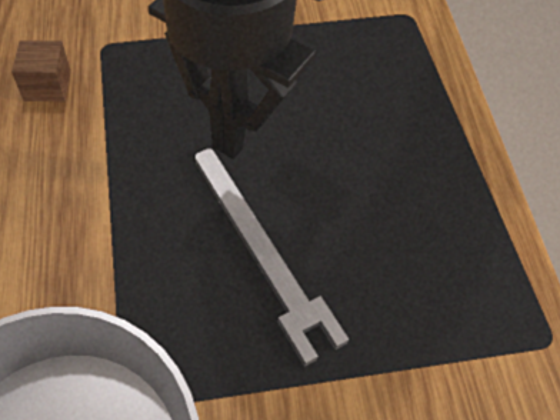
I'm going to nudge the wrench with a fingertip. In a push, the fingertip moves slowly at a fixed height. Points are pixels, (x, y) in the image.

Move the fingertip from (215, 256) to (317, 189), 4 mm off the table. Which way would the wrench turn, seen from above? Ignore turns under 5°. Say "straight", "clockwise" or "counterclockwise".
clockwise
